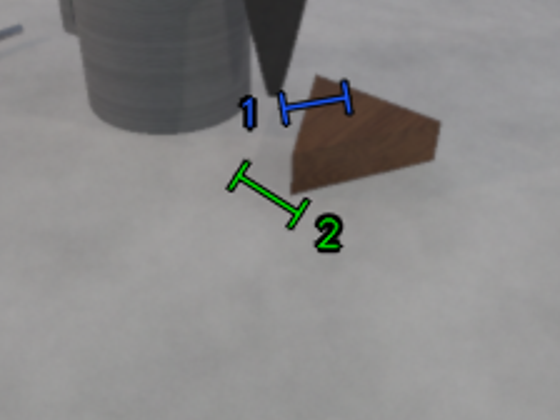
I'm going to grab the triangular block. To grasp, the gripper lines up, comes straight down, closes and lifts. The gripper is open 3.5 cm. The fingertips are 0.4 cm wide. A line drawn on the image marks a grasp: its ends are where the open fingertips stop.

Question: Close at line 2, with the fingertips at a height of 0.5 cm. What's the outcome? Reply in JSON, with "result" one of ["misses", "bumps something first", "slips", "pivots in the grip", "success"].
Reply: {"result": "misses"}
